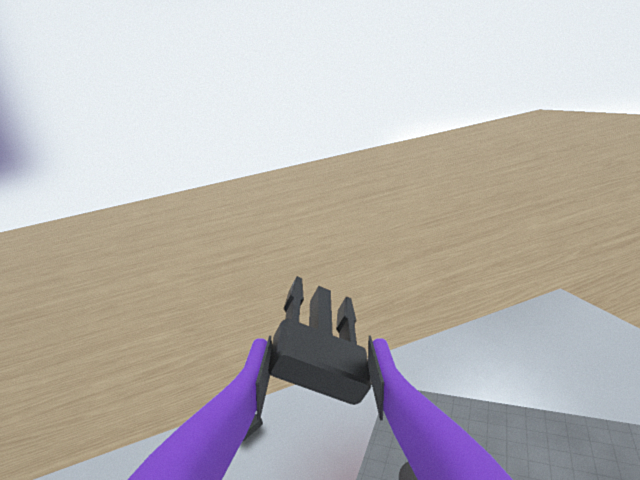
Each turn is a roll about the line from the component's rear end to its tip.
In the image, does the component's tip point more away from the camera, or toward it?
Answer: Away
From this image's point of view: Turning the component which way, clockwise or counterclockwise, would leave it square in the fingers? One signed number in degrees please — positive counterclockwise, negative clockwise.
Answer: 26
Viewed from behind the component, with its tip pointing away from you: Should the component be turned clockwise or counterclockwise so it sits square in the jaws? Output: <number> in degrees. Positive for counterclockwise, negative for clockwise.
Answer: 26
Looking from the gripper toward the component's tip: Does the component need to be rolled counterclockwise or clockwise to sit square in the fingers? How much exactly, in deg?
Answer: 26° counterclockwise
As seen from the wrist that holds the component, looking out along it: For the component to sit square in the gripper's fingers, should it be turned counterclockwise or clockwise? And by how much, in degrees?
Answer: 26° counterclockwise
